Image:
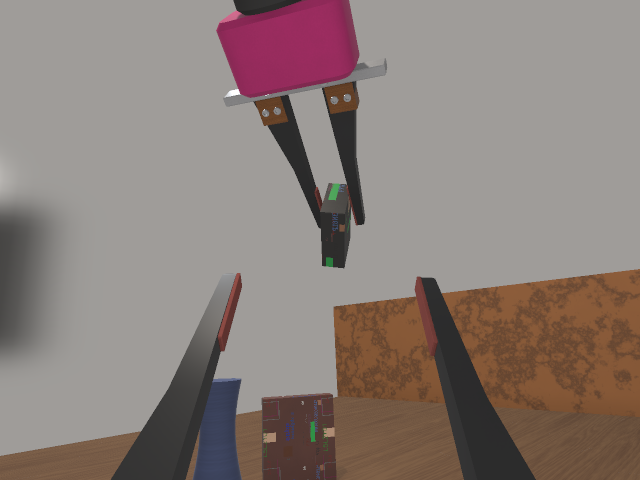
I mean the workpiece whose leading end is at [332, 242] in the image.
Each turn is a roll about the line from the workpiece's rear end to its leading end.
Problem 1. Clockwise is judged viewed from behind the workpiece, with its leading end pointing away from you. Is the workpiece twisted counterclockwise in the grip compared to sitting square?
Yes
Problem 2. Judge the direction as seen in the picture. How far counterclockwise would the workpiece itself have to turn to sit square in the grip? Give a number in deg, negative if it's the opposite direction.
13.1
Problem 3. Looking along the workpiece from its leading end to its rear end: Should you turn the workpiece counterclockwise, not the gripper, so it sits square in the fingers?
Yes
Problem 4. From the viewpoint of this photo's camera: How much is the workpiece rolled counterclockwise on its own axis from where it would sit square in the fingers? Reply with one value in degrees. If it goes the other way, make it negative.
-13.1
